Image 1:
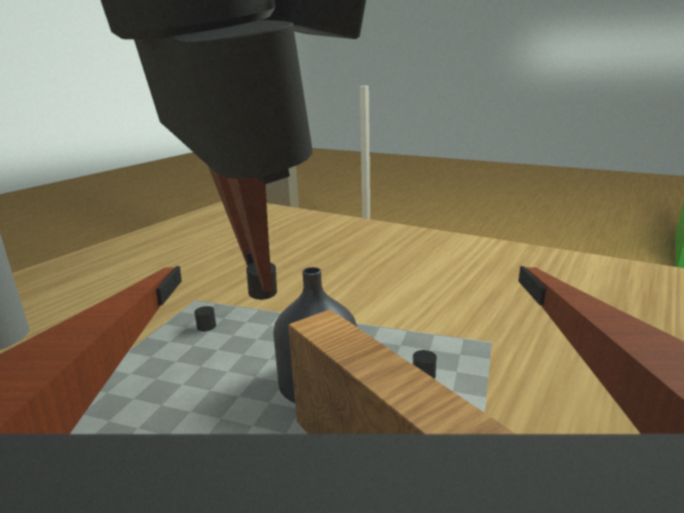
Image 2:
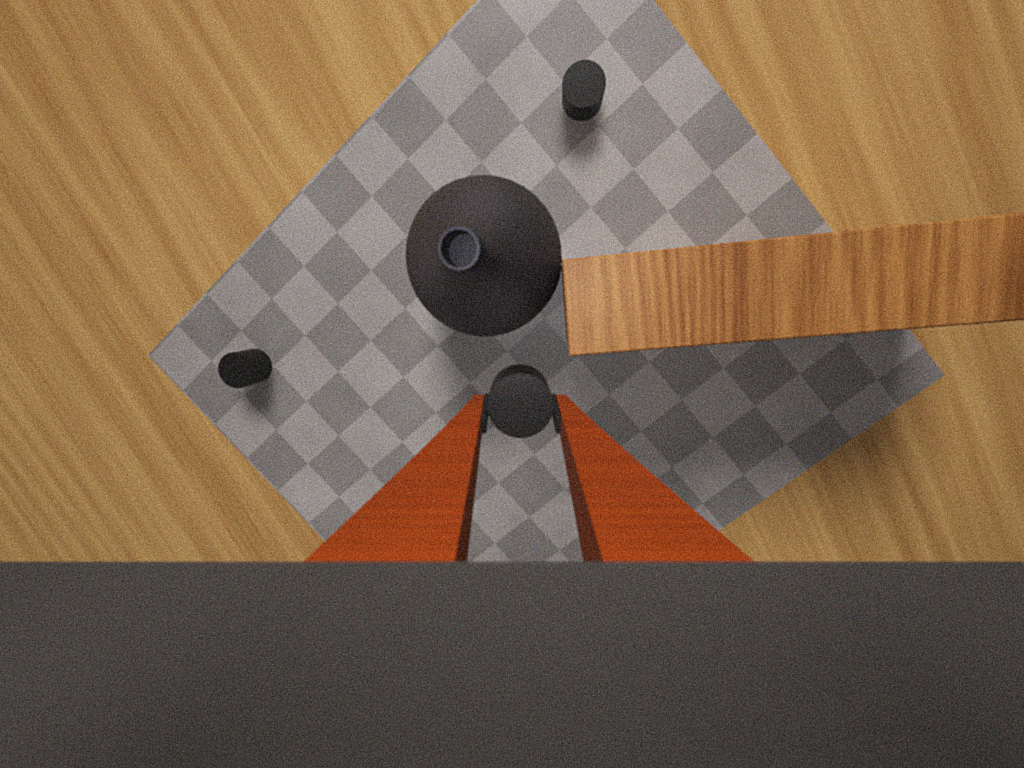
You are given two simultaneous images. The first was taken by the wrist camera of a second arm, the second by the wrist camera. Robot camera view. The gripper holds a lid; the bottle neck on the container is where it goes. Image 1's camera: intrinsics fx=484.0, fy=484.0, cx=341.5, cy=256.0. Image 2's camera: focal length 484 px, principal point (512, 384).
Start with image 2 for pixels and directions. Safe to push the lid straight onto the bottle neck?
Not yet. Swing the lid's tail end 6 deg left, pivoting on its leading end. Move the lid 17.5 mm left and 40.7 mm up in the image. Then slide it straight on.
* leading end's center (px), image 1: (262, 292)
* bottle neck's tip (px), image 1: (311, 270)
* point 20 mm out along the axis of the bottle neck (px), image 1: (309, 242)
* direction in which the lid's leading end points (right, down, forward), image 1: [-0.02, 0.89, 0.45]
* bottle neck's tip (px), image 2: (458, 248)
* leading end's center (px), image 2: (519, 393)
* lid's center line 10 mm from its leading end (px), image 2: (520, 400)
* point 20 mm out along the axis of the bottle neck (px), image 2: (441, 241)
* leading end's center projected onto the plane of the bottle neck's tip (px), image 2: (520, 391)
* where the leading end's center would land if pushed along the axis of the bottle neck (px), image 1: (263, 296)
